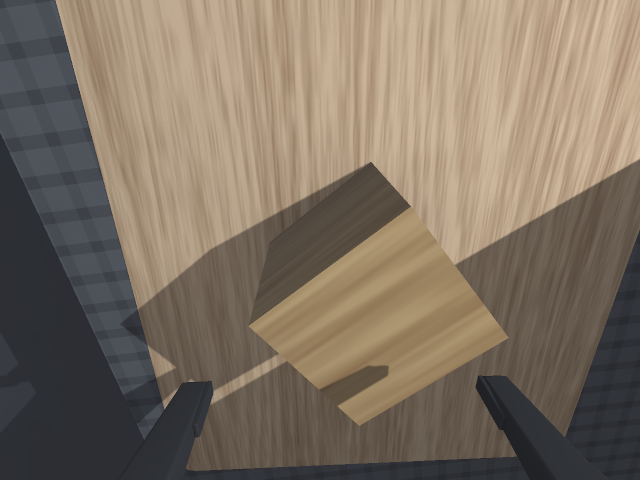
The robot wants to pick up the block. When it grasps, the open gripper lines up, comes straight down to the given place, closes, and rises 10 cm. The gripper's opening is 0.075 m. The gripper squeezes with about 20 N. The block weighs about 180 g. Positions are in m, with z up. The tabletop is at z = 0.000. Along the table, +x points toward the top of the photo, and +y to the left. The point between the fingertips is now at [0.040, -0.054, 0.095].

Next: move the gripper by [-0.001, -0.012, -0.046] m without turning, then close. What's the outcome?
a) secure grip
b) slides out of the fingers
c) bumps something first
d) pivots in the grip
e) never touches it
c

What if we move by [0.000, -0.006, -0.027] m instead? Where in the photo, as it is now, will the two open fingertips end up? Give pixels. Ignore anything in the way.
[249, 326] and [459, 322]

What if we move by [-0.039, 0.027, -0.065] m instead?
[200, 345] and [351, 342]
